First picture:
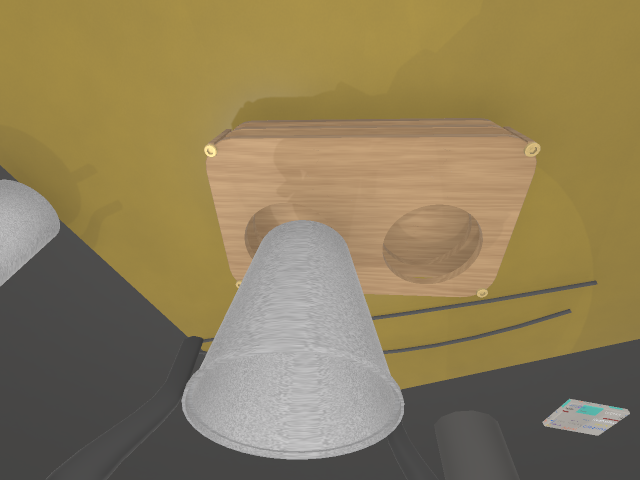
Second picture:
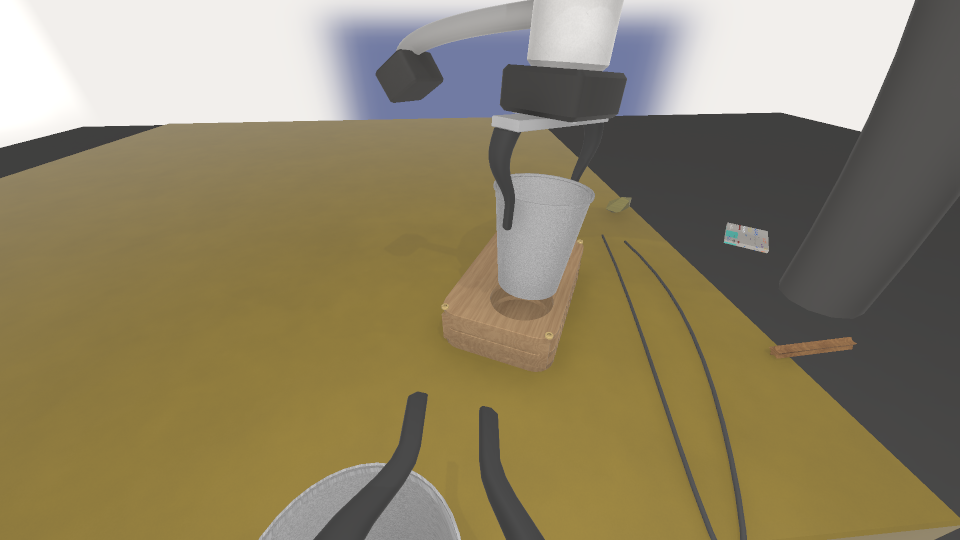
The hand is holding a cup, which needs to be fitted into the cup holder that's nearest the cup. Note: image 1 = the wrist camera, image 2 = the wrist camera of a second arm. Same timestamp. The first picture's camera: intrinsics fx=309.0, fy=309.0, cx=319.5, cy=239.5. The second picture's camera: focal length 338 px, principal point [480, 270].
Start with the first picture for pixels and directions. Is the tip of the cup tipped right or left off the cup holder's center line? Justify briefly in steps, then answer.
Tip at [304, 258]
50 mm back along its center line: [299, 333]
If it were straight, that would be at [289, 330]
The difference has a component of 10.7 px right
At about 2.38 px/mm, that's 10.7 / 2.38 = 4.5 mm
Its back end leans asin(4.5 / 50) = 5° that way, so its tip points left
Answer: Left
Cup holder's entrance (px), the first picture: [290, 244]
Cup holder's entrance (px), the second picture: [521, 298]
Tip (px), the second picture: [527, 282]
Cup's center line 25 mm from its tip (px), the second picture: [531, 257]
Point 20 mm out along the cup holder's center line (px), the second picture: [523, 279]
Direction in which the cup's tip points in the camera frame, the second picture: [-0.07, 0.85, 0.52]
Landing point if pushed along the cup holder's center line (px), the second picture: [526, 292]
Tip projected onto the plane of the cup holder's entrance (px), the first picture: [306, 247]
